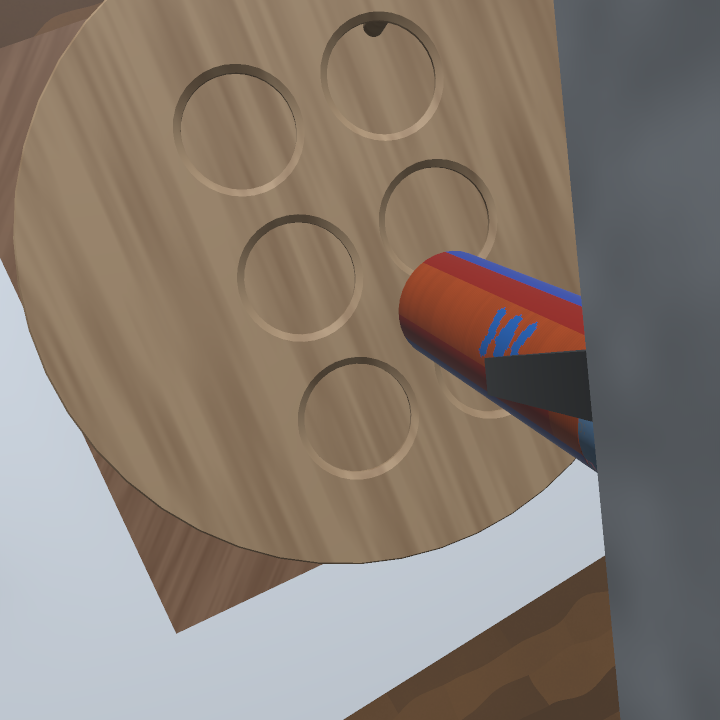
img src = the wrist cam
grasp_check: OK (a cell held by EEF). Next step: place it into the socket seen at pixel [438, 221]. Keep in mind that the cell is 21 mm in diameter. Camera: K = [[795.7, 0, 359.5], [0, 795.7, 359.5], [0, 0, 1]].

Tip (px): (447, 304)
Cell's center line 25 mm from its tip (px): (519, 342)
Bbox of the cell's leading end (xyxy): [397, 250, 495, 357]
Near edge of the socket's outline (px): (386, 230)
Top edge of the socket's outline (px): (429, 166)
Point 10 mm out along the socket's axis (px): (454, 215)
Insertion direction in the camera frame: [-0.19, -0.07, 0.98]
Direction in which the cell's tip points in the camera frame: [-0.37, -0.30, 0.88]
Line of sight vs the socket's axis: 18 degrees
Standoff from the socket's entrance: 6 mm
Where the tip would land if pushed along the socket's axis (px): (439, 304)
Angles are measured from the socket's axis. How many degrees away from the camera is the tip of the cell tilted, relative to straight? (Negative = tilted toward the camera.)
-8°
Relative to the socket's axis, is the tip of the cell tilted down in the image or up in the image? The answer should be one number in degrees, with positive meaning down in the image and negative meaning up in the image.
-16
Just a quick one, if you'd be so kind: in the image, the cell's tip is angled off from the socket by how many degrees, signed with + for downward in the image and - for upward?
-16°
